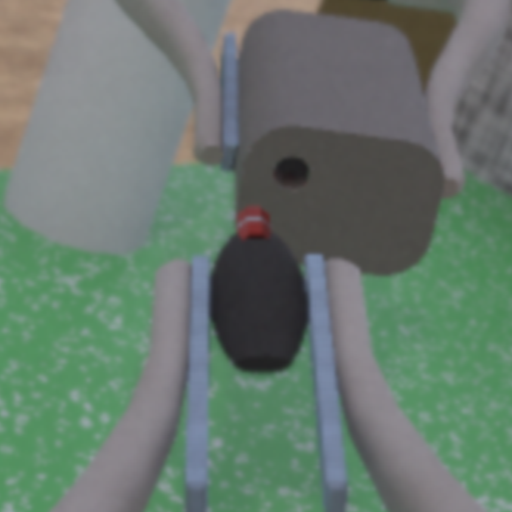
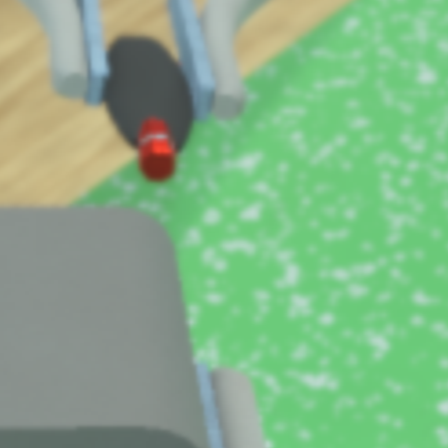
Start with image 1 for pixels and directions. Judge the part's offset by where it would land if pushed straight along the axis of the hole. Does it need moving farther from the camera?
Yes.

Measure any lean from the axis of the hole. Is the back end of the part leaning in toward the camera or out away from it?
toward

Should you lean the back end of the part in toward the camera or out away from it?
away

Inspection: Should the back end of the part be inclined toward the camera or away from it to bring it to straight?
The back end should be inclined 3° away from the camera.

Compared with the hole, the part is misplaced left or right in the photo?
Left

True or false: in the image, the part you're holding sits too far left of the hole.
True
